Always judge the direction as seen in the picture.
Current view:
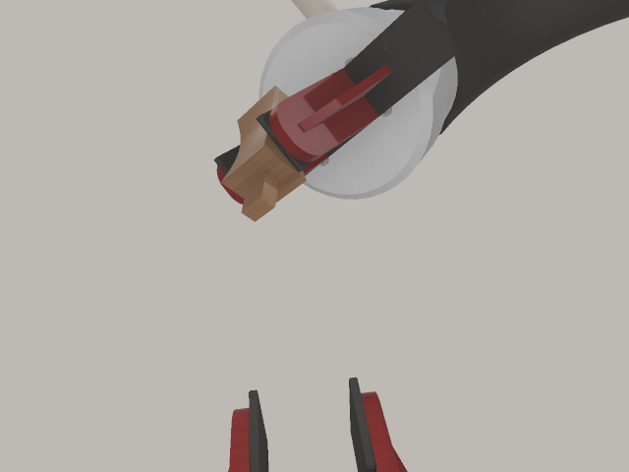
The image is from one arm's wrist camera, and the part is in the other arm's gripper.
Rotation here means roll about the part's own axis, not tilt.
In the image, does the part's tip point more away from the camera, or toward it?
Toward
